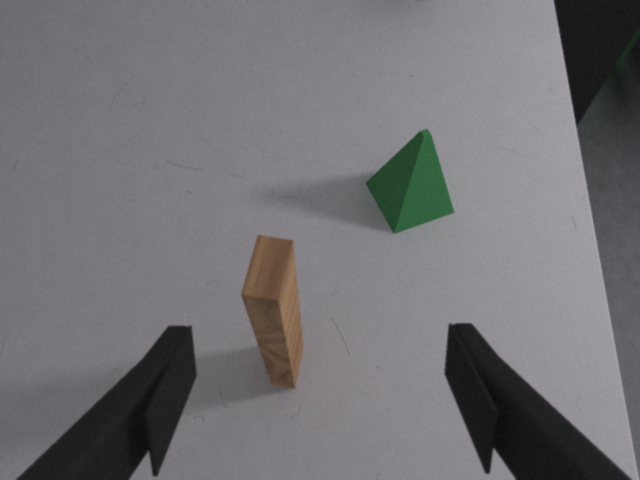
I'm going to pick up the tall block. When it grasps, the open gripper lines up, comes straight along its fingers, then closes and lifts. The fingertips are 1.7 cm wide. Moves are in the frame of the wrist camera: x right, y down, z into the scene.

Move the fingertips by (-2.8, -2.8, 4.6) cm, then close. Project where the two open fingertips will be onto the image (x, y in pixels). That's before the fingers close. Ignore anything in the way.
(153, 253) and (345, 251)

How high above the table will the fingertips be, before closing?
9.7 cm

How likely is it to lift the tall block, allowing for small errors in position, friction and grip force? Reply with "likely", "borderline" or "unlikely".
likely

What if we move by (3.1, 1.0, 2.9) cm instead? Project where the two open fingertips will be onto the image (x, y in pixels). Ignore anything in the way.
(300, 361) and (511, 359)

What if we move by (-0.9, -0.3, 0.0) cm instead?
(164, 341) and (416, 339)

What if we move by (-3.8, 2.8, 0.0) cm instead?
(69, 443) and (321, 441)

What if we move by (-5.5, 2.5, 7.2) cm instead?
(111, 371) and (281, 370)

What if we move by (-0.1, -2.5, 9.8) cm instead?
(241, 257) and (393, 256)

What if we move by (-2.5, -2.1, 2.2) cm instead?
(138, 276) and (358, 275)

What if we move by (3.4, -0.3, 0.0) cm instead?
(308, 341) and (559, 339)

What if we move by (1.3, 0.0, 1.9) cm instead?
(247, 338) and (470, 336)
